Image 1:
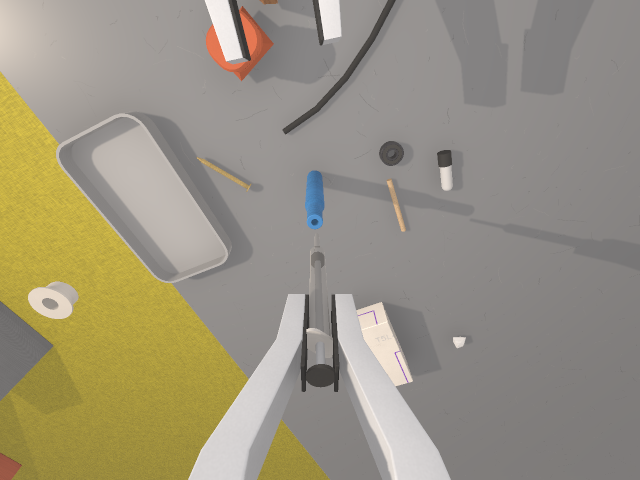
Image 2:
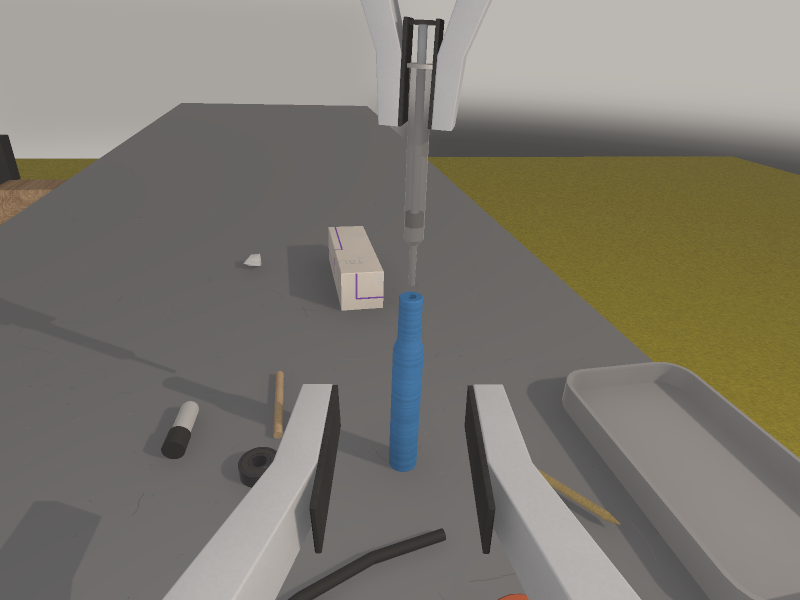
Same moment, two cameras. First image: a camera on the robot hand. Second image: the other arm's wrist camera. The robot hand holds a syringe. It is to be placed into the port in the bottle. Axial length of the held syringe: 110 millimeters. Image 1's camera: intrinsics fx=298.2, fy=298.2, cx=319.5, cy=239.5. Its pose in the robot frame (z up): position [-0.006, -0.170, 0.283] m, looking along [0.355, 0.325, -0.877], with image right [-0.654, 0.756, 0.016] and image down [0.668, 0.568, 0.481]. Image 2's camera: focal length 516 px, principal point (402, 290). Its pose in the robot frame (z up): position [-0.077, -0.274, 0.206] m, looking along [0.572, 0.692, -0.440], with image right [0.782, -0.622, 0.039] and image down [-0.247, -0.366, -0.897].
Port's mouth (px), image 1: (314, 222)
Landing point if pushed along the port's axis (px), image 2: (411, 288)
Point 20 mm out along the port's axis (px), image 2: (413, 255)
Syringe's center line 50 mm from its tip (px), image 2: (416, 179)
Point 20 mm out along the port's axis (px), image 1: (314, 236)
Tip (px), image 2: (411, 284)
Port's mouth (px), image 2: (411, 296)
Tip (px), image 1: (316, 234)
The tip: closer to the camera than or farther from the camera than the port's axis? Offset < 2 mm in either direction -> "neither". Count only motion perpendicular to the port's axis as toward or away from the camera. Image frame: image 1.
Farther
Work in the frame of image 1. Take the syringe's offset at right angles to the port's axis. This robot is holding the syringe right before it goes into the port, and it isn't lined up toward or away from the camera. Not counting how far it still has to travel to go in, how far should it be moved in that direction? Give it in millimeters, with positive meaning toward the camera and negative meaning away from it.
+8.6 mm
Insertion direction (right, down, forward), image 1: [-0.02, -0.48, 0.88]
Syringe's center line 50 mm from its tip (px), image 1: (318, 278)
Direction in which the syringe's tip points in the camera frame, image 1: [-0.02, -0.48, 0.88]
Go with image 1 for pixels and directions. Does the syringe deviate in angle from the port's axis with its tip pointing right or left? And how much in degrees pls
0 deg
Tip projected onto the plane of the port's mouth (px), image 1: (316, 233)
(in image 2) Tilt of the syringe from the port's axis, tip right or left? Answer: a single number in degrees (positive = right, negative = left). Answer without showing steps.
0
